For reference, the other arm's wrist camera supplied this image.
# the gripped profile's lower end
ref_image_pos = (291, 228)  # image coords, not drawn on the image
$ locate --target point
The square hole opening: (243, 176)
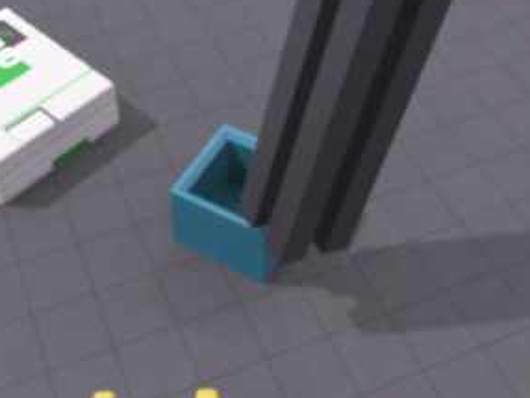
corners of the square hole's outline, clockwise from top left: (227, 135), (298, 164), (260, 221), (186, 187)
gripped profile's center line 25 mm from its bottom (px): (319, 149)
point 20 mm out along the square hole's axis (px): (245, 124)
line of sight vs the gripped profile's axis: 49.2°
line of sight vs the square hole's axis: 39.9°
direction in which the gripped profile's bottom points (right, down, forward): [-0.18, 0.78, 0.61]
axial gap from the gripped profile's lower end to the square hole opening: 3 mm
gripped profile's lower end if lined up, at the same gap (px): (243, 167)
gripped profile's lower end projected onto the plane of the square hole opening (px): (290, 236)
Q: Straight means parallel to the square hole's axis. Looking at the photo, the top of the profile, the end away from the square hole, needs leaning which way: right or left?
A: left
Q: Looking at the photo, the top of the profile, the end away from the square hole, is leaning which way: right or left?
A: right
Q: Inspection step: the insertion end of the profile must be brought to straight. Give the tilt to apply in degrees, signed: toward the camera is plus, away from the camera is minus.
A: -11.7°
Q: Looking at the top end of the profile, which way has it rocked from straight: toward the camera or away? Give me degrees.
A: Away from the camera, 11.7°
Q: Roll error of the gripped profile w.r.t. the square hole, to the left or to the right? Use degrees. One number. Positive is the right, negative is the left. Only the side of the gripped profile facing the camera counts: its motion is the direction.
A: -33.4
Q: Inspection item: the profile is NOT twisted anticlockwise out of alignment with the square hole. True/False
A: True
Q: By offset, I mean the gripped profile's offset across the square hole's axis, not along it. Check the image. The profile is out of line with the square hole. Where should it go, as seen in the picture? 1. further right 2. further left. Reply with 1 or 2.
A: 2
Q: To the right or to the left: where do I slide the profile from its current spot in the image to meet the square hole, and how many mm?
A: To the left, 13 mm
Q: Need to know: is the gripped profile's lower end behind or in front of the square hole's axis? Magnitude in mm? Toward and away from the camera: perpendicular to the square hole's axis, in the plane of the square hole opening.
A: 18 mm in front
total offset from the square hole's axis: 23 mm
